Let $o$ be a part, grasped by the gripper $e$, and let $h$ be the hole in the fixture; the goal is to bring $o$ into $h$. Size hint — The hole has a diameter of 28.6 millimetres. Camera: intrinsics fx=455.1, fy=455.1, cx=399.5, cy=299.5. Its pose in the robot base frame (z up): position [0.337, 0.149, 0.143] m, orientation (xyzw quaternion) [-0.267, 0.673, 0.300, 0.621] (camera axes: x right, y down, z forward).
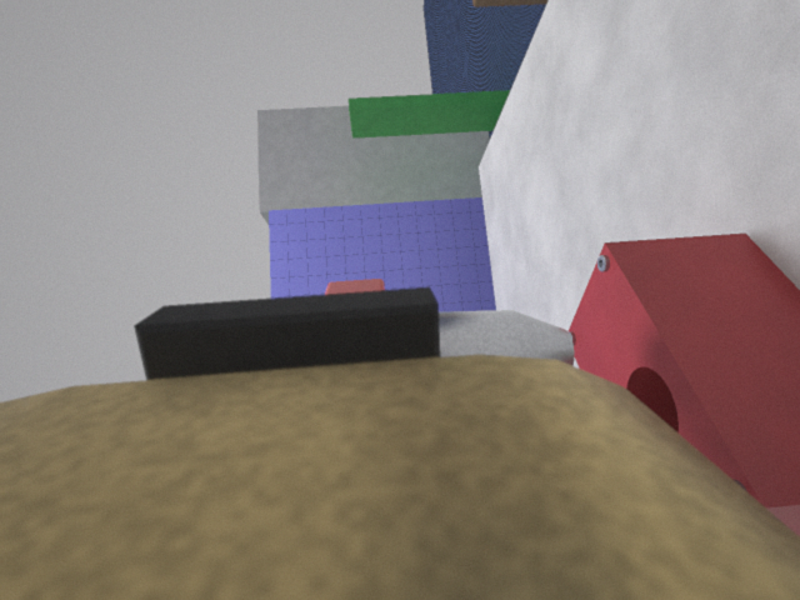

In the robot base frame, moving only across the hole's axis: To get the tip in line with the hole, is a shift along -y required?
No

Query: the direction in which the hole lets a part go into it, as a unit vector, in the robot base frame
[0.00, 0.00, -1.00]

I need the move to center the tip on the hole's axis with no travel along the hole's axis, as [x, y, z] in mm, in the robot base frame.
[-15.9, 14.3, 0.0]

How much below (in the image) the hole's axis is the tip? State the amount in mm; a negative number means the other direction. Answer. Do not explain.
-21.0

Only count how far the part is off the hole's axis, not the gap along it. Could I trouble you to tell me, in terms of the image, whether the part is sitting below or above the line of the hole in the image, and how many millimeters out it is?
Above, 21.0 mm

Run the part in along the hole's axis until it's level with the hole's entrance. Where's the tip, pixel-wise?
x=644, y=345

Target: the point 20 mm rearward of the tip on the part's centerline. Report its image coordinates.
x=503, y=353

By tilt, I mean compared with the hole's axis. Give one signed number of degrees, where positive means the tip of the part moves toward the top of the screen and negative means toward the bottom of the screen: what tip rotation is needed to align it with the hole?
2.6

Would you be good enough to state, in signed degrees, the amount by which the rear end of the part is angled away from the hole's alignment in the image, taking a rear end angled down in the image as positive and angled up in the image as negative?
-2.6°

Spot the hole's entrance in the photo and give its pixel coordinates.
x=649, y=410

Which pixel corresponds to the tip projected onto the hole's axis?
x=568, y=417

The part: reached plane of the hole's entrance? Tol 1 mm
No

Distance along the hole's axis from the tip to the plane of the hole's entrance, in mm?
27.4 mm

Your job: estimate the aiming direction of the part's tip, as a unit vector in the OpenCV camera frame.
[1.00, -0.02, 0.07]

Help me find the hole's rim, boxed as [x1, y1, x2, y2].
[626, 366, 678, 455]

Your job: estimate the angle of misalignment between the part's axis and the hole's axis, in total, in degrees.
3.0
